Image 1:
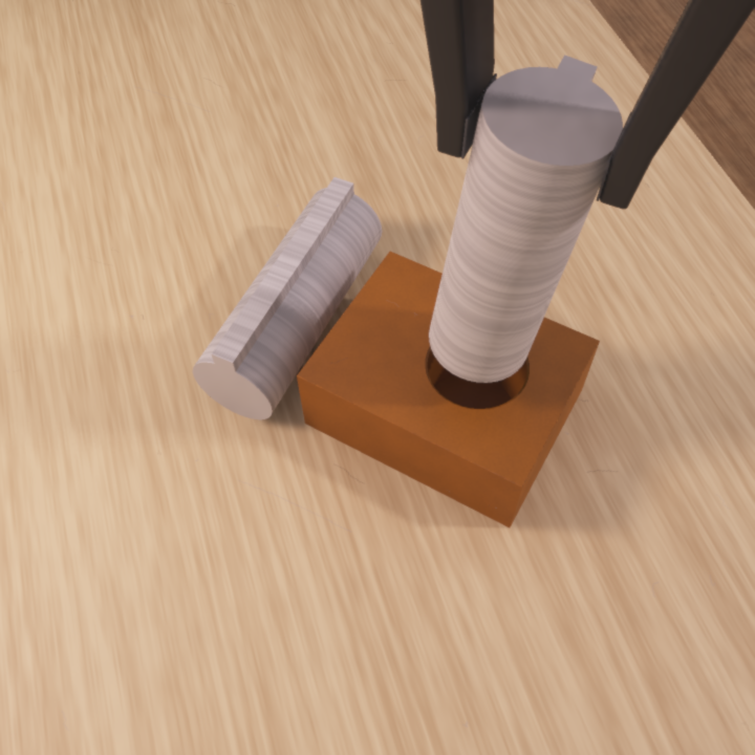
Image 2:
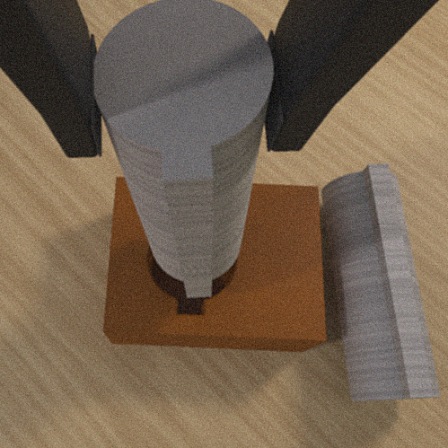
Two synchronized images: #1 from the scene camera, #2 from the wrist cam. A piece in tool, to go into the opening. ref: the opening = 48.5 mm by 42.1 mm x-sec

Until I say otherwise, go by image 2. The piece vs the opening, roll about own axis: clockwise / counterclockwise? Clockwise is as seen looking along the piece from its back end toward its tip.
Counterclockwise
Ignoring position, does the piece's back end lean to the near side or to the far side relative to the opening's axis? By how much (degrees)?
2° to the near side
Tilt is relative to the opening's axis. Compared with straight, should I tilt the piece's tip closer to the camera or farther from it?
Closer to the camera.
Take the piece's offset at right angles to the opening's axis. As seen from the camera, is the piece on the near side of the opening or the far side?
far
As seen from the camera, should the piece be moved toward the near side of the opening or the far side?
near
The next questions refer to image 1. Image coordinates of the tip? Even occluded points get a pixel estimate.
(478, 339)
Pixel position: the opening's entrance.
(477, 364)
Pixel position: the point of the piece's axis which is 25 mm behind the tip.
(491, 302)
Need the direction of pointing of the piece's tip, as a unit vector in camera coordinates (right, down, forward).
[-0.08, 0.52, 0.85]
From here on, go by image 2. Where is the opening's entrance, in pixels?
(192, 258)
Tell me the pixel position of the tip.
(195, 238)
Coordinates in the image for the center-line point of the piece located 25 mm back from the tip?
(193, 218)
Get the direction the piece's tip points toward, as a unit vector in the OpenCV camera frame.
[0.07, 0.28, 0.96]
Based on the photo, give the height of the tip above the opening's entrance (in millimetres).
21.2
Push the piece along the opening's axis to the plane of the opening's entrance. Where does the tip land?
(192, 254)
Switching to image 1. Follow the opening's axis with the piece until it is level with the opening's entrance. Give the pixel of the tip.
(474, 368)
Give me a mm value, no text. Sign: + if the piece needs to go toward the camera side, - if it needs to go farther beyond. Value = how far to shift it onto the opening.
-2.0
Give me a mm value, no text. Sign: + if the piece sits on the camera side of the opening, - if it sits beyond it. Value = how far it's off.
2.0
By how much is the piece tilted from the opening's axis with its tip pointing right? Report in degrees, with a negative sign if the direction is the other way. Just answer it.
-5
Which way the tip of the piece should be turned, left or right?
It should be turned to the right.
